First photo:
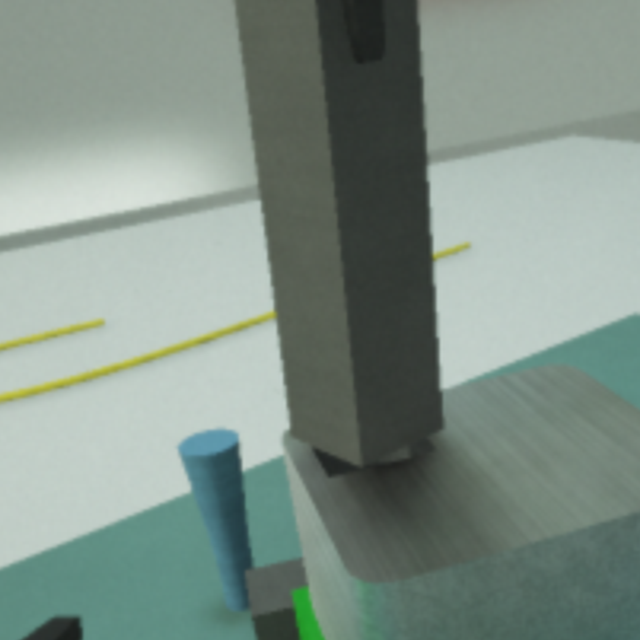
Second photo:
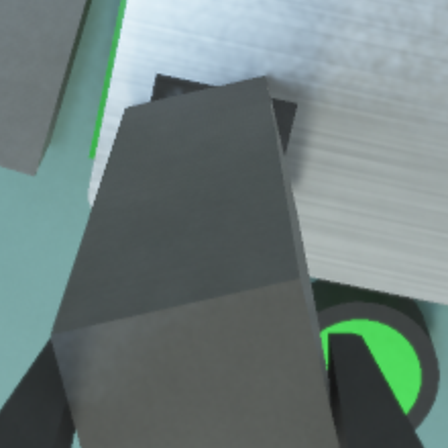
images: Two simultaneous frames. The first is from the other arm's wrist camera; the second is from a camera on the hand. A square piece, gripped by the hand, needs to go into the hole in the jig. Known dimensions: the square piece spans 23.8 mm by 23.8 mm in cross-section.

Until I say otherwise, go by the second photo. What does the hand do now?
Tilt the square piece's back end 3° away from the camera, pivoting on its tip. Turn it 26° clockwise, as seen from its back end. Then slide it straight in.

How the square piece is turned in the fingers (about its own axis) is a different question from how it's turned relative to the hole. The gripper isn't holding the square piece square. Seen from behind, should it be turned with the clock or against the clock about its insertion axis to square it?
It should be turned with the clock.

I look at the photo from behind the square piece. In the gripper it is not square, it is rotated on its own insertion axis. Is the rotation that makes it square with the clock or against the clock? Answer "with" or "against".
with

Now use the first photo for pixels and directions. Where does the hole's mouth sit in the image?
x=368, y=441

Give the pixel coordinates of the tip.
x=367, y=433

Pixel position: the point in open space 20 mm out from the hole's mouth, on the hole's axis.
x=356, y=357

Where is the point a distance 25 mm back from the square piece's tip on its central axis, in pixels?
x=357, y=324

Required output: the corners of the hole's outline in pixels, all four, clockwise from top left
x=303, y=434, x=403, y=410, x=437, y=450, x=328, y=477

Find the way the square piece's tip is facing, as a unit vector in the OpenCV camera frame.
[0.05, 0.92, 0.39]

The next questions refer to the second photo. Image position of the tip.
x=211, y=160

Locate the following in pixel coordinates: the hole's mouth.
x=211, y=156

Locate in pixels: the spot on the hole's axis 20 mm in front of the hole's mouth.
x=209, y=196

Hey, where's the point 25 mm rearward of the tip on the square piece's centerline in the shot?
x=210, y=205

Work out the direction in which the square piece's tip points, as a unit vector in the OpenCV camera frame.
[-0.02, -0.17, 0.98]

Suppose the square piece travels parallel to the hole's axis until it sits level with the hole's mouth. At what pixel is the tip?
x=211, y=156

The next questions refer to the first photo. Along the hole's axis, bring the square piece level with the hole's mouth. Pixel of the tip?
x=368, y=441
